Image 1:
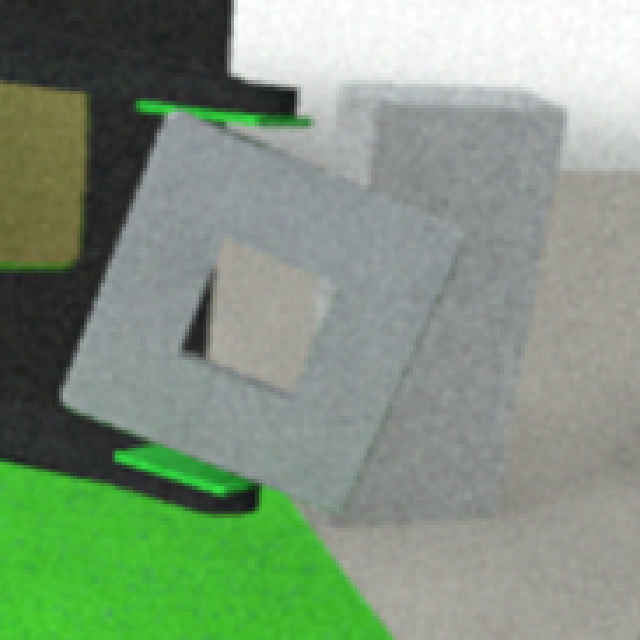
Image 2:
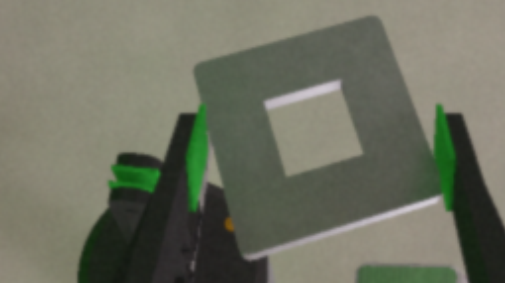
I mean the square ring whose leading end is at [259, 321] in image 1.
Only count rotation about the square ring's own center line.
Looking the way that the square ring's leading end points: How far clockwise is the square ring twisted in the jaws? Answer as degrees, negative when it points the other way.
-17
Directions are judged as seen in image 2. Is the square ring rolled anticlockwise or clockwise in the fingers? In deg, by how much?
anticlockwise, 17°
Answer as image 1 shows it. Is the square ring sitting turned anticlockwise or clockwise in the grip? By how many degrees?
clockwise, 17°
